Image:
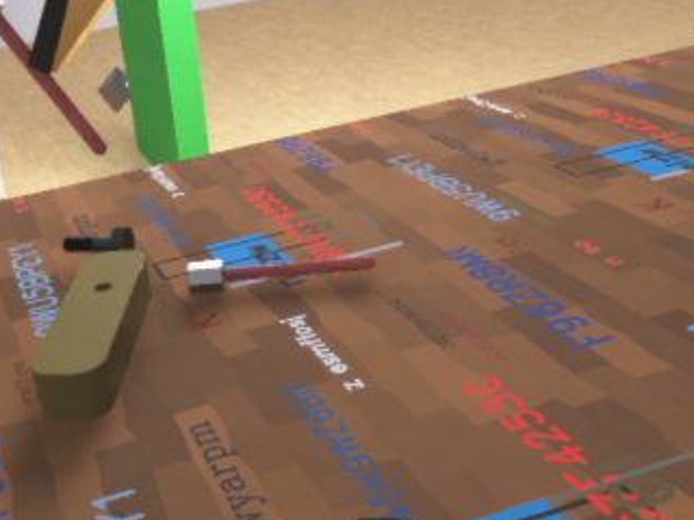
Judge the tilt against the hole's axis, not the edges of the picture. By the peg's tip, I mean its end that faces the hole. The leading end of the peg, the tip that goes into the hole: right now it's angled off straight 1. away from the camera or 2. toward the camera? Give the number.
2

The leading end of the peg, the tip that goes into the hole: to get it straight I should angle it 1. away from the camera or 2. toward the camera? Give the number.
1

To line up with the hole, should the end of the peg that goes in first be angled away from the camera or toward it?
away

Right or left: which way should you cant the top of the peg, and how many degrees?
Right, 29 degrees

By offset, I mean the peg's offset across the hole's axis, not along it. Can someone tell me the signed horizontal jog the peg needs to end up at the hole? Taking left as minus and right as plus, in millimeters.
-8.0 mm

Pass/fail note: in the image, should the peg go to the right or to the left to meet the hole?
To the left

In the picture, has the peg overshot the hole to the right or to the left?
It has overshot to the right.

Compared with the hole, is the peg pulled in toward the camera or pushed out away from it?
Pushed out

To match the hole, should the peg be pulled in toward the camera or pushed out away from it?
Pulled in

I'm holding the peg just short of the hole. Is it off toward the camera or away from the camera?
It's off away from the camera.
